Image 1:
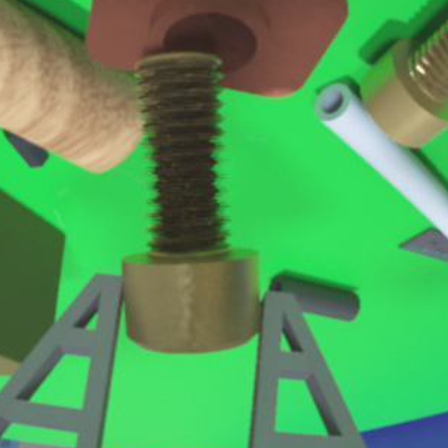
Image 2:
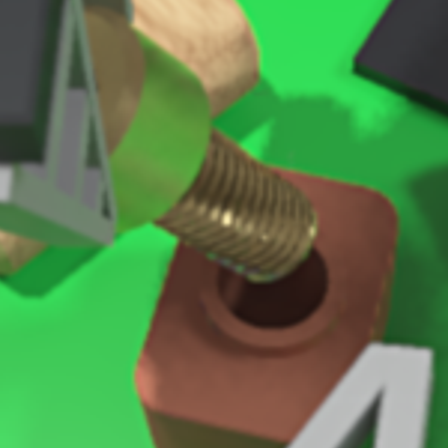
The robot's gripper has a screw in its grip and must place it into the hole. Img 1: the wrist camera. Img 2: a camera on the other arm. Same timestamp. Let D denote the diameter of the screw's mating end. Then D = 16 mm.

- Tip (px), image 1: (177, 60)
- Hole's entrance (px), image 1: (210, 45)
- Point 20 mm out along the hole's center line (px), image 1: (208, 134)
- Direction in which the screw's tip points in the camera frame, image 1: [-0.06, -0.99, -0.13]
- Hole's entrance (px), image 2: (273, 279)
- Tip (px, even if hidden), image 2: (273, 233)
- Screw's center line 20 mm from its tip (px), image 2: (197, 185)
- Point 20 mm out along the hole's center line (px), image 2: (269, 214)
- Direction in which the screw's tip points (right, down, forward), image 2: [0.47, 0.27, 0.84]
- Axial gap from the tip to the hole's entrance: 4.0 mm
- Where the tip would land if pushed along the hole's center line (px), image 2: (273, 246)
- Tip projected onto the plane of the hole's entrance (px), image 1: (178, 44)
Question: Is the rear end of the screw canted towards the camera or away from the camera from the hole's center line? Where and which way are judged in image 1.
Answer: Away
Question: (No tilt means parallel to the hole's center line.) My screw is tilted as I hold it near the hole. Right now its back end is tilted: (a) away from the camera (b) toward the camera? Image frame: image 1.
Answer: a
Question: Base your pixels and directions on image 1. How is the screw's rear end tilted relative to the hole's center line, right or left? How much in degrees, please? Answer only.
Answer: 6° right
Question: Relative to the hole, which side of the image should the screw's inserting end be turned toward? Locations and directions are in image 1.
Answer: Right
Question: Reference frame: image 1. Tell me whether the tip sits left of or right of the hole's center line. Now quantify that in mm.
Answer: 5.8 mm left
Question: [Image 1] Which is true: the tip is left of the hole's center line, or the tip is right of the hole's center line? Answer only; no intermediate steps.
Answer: Left
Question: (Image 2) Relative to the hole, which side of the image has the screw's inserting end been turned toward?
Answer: Right
